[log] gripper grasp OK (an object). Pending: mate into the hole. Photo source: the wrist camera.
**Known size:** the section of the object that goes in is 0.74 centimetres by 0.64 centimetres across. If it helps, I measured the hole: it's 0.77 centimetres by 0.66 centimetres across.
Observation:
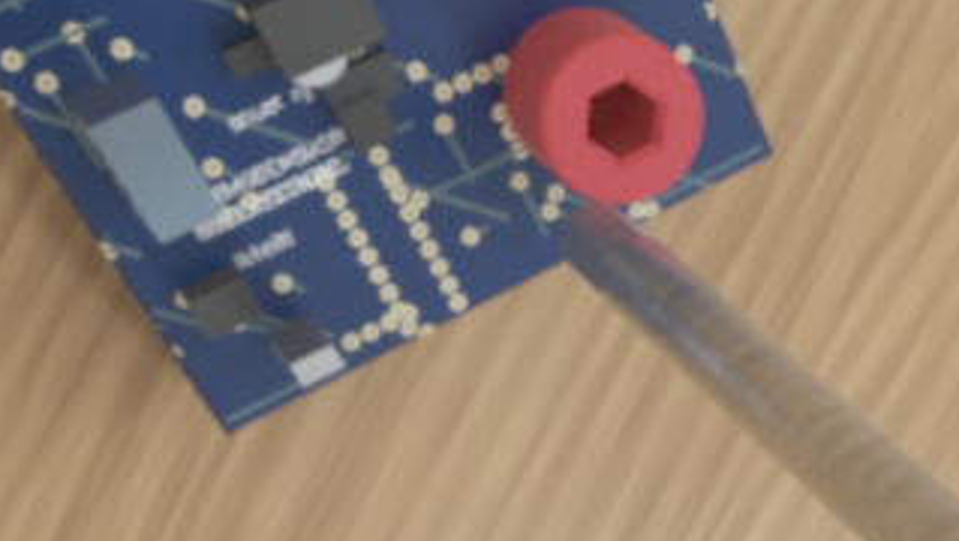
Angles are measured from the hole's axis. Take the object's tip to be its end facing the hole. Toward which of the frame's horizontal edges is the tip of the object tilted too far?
Toward the top edge

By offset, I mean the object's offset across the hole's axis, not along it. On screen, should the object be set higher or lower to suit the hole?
higher

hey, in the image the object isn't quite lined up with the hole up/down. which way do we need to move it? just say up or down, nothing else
up

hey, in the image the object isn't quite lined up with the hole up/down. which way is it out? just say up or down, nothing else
down

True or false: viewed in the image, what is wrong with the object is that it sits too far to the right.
False
